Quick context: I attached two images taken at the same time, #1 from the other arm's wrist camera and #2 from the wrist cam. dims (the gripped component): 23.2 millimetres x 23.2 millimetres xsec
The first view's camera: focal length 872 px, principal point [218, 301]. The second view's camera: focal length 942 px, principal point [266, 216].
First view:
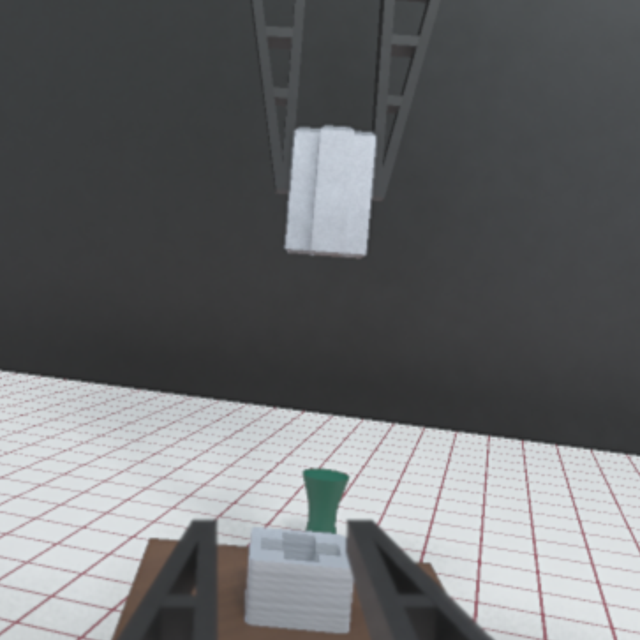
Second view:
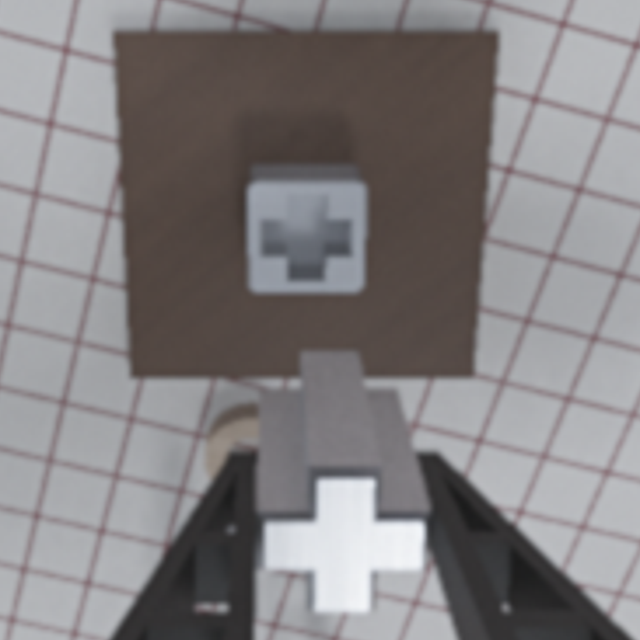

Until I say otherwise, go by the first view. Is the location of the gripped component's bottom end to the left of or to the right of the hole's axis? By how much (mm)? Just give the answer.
0.1 mm left
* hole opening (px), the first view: [300, 546]
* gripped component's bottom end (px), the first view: [324, 255]
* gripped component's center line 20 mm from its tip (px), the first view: [329, 187]
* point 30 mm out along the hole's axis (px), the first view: [308, 449]
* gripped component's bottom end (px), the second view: [327, 409]
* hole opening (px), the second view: [306, 238]
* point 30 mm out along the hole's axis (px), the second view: [312, 281]
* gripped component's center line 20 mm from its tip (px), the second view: [335, 476]
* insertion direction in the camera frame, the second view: [0.00, -0.31, 0.95]
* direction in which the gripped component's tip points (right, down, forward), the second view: [0.00, -0.31, 0.95]
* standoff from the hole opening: 88.2 mm
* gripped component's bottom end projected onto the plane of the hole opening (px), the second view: [306, 238]
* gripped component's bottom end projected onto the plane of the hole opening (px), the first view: [299, 546]

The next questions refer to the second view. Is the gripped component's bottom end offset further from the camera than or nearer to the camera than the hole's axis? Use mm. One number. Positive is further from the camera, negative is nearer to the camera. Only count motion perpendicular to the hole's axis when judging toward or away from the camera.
0.1
